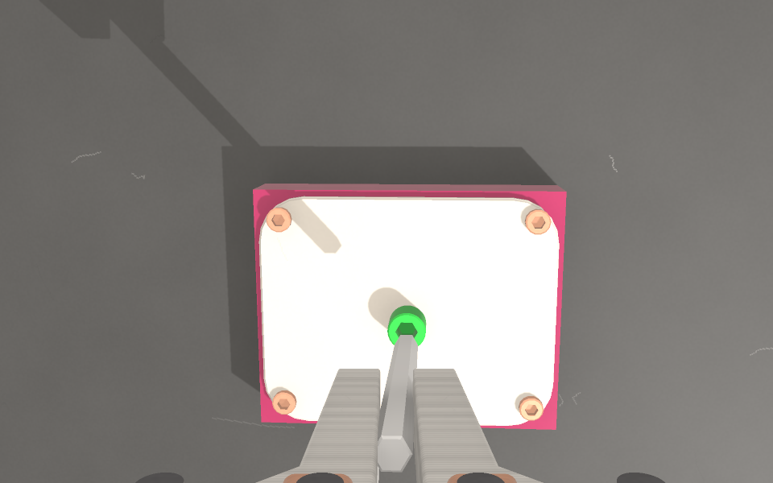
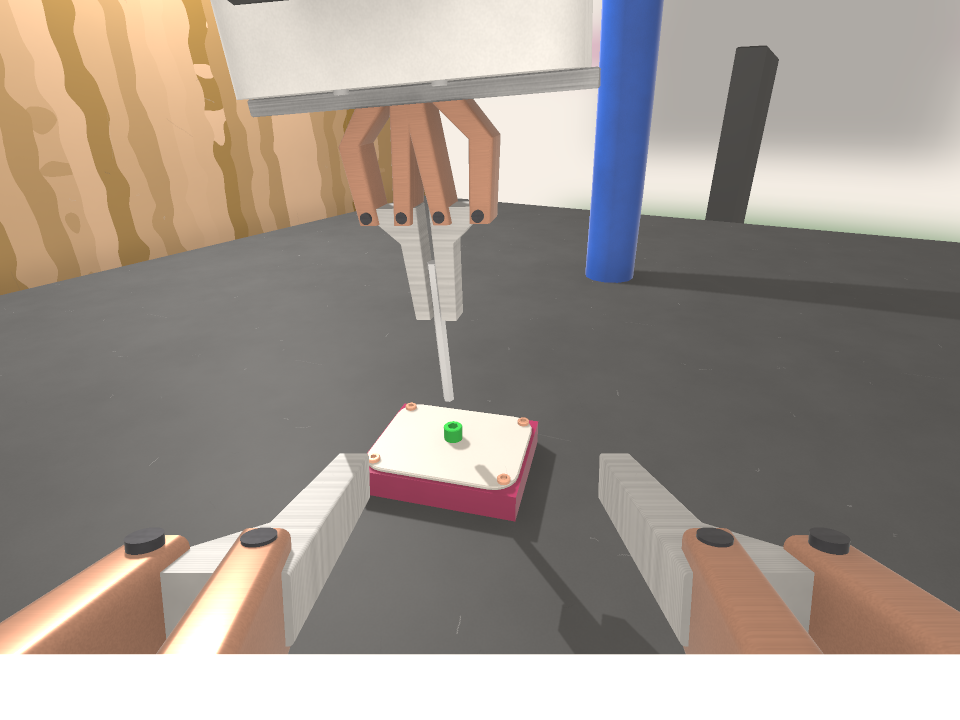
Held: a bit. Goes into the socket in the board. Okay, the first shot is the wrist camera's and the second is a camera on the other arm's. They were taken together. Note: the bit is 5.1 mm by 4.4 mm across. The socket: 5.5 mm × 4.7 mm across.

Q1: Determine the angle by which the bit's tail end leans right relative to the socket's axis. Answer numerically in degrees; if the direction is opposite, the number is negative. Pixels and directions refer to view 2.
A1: -3
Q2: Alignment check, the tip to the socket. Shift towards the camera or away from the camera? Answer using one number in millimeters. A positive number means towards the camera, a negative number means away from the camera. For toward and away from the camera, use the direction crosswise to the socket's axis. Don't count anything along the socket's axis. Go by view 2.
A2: -2.3
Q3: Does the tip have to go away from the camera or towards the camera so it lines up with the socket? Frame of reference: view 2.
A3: away
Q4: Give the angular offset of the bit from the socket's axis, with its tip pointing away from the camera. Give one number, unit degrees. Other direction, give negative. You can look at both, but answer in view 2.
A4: 8
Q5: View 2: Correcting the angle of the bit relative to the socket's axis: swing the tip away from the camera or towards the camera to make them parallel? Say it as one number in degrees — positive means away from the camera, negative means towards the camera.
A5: -8
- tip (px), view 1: (406, 344)
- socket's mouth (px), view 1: (406, 332)
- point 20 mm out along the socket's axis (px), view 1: (402, 361)
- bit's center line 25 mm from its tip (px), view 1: (402, 370)
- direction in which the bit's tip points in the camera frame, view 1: [0.05, -0.04, 1.00]
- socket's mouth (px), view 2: (452, 425)
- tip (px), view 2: (449, 399)
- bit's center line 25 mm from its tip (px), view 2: (443, 355)
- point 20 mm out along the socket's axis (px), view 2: (451, 390)
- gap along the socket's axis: 16.8 mm
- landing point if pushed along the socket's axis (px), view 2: (450, 428)
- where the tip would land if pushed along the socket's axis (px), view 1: (409, 321)
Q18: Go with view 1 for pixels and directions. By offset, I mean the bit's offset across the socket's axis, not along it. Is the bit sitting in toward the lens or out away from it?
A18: in
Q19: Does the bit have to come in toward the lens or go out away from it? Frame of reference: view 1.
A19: out
